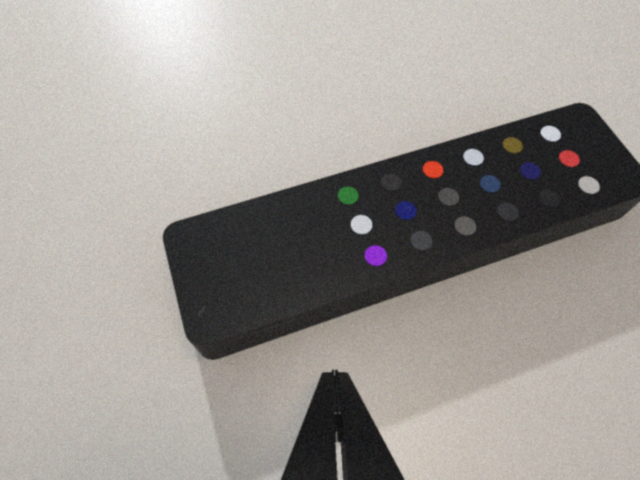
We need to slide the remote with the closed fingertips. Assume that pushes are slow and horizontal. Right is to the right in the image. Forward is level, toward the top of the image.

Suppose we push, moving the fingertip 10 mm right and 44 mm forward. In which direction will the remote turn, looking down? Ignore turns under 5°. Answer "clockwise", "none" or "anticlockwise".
clockwise

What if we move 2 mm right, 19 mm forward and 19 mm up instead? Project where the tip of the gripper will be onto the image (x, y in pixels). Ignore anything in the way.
(345, 297)

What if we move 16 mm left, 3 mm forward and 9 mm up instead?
(277, 363)

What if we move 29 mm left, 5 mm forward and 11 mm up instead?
(228, 355)
